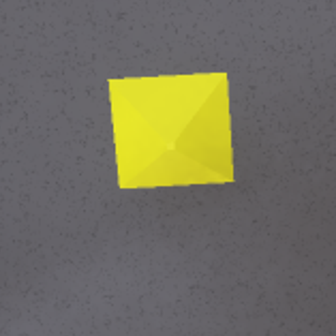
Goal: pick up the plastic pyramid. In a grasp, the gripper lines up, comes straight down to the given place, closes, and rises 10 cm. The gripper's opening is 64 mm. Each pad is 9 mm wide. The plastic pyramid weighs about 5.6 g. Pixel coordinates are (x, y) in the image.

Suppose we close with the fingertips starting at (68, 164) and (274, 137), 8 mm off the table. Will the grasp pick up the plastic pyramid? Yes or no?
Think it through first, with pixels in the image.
Way in: clear.
The fingers overlap it by 5 mm from their tips.
They meet a corner or a slope.
That's too steep for friction to hold.
Answer: No
